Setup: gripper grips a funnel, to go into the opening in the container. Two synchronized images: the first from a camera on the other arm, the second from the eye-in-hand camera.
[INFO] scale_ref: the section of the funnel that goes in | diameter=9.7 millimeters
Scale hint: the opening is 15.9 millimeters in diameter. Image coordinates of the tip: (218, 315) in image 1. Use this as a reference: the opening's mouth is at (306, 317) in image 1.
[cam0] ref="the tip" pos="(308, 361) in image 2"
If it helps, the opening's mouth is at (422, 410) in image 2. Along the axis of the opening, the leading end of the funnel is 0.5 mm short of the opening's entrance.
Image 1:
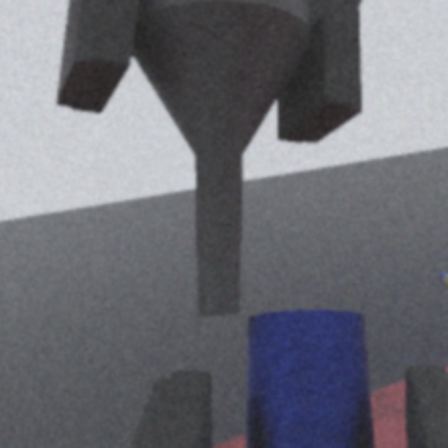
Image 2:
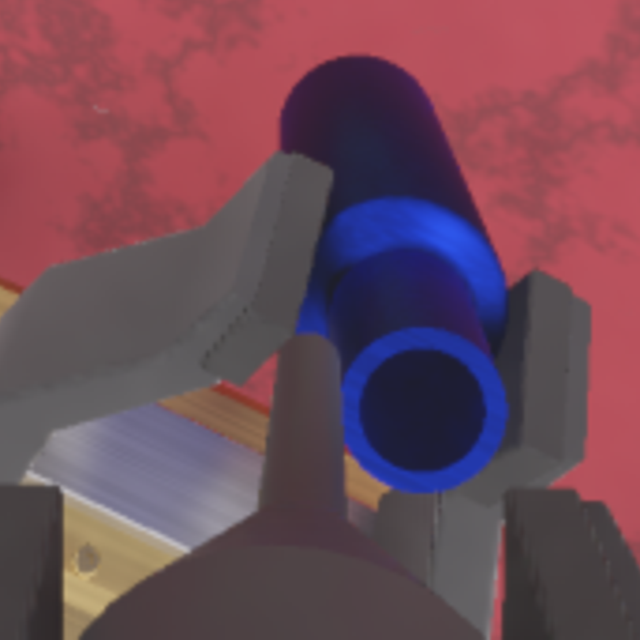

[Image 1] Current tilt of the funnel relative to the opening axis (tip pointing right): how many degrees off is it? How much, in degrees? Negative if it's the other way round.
+2

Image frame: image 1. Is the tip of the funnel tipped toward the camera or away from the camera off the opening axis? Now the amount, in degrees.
Away, 5°
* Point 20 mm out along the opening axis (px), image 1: (302, 200)
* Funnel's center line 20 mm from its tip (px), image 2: (303, 481)
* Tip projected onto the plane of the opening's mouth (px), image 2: (308, 359)
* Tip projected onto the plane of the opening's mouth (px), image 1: (218, 318)

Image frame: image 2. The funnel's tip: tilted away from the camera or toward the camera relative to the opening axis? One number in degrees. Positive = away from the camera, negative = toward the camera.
-3

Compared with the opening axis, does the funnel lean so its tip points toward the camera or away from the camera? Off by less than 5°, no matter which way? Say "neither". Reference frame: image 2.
neither

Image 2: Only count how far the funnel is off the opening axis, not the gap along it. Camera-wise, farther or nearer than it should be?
Nearer
